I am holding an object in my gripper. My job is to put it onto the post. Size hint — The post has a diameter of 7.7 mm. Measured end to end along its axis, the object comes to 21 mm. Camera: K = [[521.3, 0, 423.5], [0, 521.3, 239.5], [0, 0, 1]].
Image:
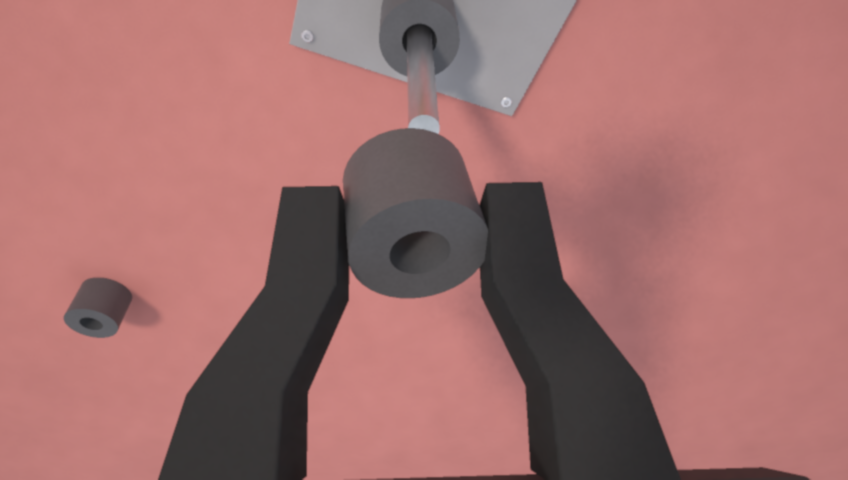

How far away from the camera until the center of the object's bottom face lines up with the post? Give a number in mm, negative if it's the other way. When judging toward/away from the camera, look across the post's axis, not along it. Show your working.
Leading end at (404,180), post at (423,128)
Gap along the axis ≈ 25.5 mm
Pushed straight on, it lands at (404,112)
Its miss has a component of 16.6 px toward the camera
Scale that way ≈ 3.6 px/mm
Offset = 16.6 / 3.6 = 4.6 mm
Answer: 4.6
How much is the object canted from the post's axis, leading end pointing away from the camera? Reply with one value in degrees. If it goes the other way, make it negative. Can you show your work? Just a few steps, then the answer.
Leading end at (404,180)
20 mm back along its center line: (419,250)
If it were straight, that would be at (405,251)
The difference has a component of 0.2 px away from the camera
At about 3.91 px/mm, that's 0.2 / 3.91 = 0.1 mm
Its tail end leans asin(0.1 / 20) = 0° that way
Answer: 0
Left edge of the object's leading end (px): (343,186)
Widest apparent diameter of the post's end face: 32 px
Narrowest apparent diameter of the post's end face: 27 px
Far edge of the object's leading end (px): (406,224)
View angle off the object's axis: 39 degrees
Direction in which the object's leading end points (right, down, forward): [-0.16, -0.70, 0.69]
